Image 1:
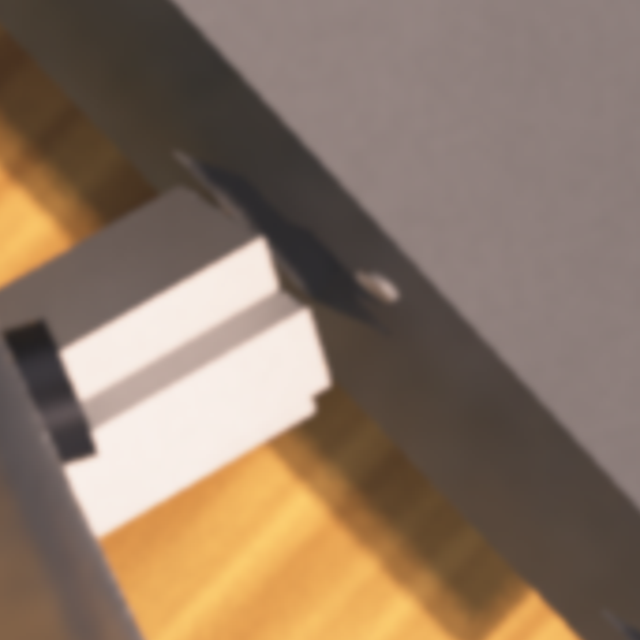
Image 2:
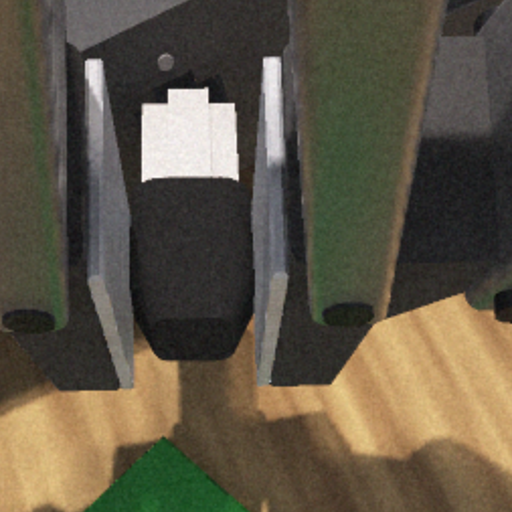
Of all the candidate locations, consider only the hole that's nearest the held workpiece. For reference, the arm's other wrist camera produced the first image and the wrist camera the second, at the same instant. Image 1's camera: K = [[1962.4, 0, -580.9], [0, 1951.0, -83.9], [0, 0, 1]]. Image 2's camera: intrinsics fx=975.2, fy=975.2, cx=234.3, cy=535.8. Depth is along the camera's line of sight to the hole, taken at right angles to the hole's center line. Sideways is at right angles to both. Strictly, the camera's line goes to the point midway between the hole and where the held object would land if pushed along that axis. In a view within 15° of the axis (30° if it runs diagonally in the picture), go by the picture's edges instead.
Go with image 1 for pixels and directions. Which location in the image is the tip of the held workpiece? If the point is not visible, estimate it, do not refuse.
(250, 295)

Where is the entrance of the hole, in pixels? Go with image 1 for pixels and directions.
(279, 241)

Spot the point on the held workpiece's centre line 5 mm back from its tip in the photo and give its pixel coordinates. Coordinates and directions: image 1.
(170, 340)

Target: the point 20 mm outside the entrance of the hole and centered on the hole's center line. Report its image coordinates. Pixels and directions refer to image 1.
(22, 508)

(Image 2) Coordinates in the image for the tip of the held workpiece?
(189, 123)

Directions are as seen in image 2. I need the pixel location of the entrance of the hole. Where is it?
(184, 115)

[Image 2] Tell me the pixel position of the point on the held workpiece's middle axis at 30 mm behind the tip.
(193, 310)

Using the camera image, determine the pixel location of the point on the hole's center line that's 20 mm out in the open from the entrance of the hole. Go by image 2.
(235, 218)

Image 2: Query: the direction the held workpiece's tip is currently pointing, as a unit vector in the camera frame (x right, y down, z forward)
[-0.03, -0.90, 0.43]

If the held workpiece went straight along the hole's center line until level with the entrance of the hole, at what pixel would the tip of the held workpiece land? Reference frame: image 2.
(180, 106)

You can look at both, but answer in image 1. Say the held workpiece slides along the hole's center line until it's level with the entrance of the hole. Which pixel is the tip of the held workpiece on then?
(296, 247)

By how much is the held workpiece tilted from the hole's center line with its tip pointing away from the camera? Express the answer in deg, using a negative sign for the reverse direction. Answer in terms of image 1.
+11

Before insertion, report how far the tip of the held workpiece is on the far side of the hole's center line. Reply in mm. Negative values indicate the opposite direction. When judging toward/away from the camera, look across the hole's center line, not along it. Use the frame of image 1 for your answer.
-1.4

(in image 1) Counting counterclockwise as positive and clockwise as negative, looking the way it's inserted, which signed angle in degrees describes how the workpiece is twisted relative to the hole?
-14°

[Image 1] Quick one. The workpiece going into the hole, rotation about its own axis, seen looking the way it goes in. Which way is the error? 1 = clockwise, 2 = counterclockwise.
1

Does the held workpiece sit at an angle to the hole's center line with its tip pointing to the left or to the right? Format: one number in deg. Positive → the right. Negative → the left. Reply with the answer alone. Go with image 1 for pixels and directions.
+14

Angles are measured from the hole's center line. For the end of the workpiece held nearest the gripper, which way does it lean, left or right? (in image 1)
left
